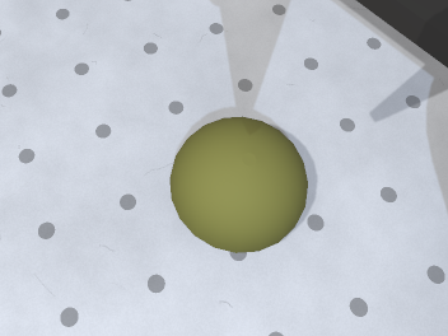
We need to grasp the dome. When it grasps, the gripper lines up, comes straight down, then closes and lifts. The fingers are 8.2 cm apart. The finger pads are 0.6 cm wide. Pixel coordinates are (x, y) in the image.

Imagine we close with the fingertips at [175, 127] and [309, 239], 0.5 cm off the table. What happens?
It's held firmly, and lifts cleanly.
